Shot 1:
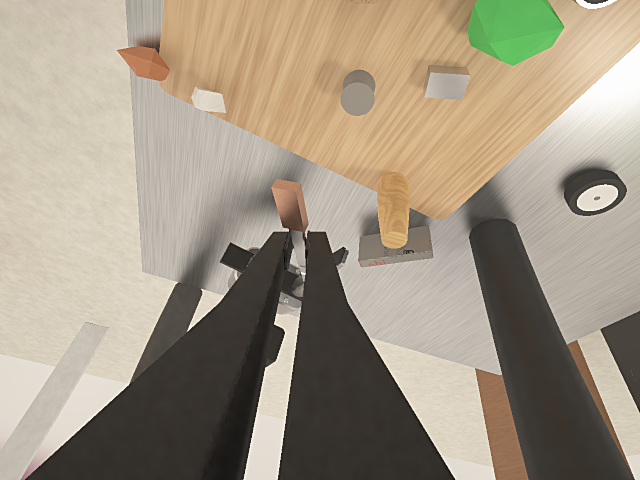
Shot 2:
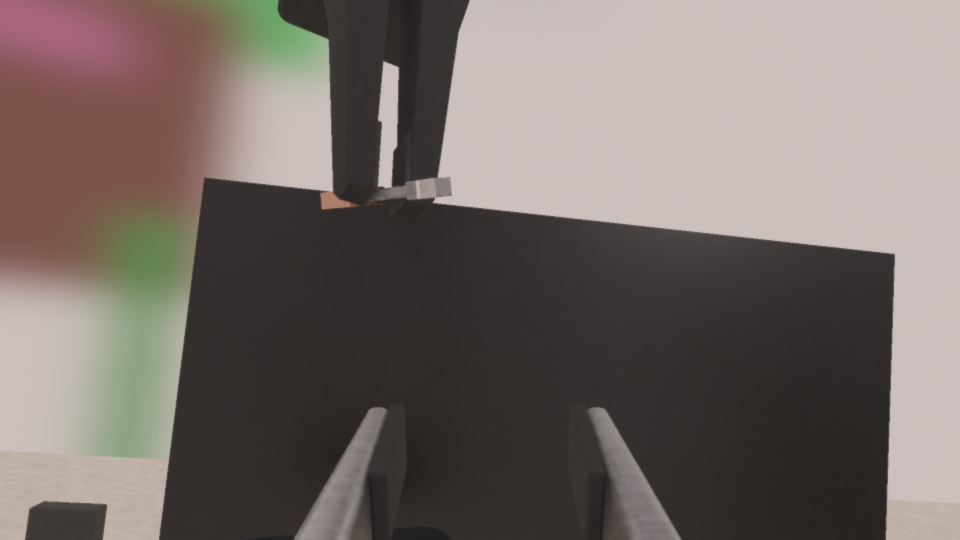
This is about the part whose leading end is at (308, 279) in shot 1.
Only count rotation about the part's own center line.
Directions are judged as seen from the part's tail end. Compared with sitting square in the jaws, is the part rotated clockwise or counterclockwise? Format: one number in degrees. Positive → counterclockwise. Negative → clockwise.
-20
